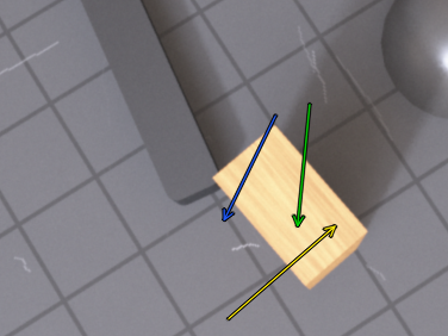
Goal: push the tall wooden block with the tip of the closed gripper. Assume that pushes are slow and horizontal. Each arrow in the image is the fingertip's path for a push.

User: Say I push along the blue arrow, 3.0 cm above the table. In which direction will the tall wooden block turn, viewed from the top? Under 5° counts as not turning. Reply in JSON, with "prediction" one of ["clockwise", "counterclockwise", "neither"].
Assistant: {"prediction": "counterclockwise"}
